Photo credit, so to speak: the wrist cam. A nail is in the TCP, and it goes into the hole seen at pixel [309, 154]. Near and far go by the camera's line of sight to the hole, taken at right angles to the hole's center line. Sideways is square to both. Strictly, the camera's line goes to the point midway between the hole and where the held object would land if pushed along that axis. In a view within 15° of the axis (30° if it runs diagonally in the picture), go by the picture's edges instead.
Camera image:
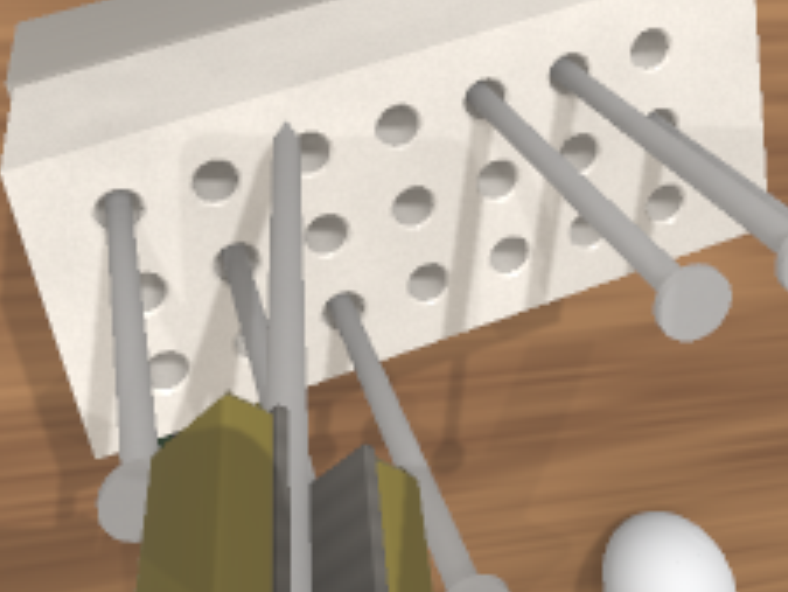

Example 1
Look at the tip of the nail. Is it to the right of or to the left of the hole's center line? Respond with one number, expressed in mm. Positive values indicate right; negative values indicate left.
-0.8
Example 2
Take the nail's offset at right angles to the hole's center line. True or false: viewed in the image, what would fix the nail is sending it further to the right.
True
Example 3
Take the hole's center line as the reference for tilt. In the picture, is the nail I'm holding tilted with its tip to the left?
No
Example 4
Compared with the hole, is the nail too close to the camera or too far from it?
Too close
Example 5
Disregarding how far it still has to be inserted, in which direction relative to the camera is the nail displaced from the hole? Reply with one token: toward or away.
toward
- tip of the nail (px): (286, 123)
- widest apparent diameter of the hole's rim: 45 px
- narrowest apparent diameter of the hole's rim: 39 px
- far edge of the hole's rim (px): (317, 172)
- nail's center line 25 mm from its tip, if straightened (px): (332, 215)
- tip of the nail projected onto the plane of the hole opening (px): (283, 117)
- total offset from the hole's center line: 7.3 mm
